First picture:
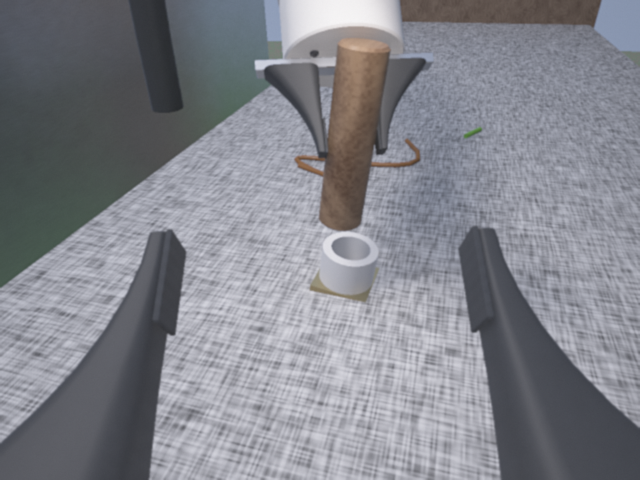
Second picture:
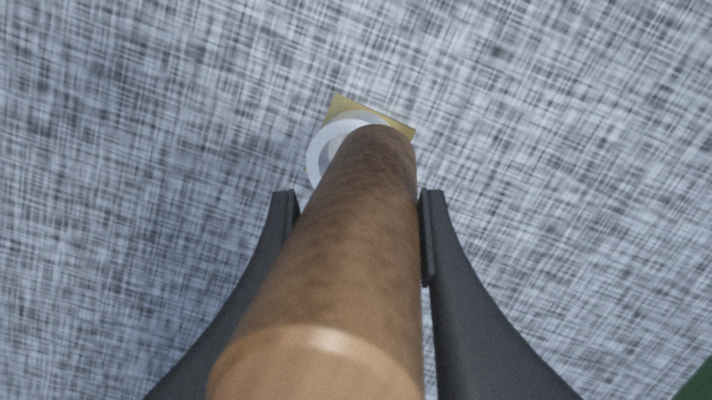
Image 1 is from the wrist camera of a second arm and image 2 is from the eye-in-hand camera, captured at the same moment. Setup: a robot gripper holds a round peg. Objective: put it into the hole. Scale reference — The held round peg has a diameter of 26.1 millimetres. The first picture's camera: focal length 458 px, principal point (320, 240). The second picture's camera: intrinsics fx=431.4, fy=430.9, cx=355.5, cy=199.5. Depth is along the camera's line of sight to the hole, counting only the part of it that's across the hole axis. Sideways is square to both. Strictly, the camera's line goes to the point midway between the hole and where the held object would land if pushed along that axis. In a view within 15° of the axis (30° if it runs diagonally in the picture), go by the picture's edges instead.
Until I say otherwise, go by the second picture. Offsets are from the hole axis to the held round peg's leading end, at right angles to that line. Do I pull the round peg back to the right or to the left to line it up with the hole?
left
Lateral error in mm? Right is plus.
8 mm
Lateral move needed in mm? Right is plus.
-8 mm
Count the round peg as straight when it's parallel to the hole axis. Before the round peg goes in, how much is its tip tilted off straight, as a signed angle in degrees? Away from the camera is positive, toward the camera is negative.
-2°
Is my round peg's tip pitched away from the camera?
No.
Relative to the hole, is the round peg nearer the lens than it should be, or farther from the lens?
Nearer
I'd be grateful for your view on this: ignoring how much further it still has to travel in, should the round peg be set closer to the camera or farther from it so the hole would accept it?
farther
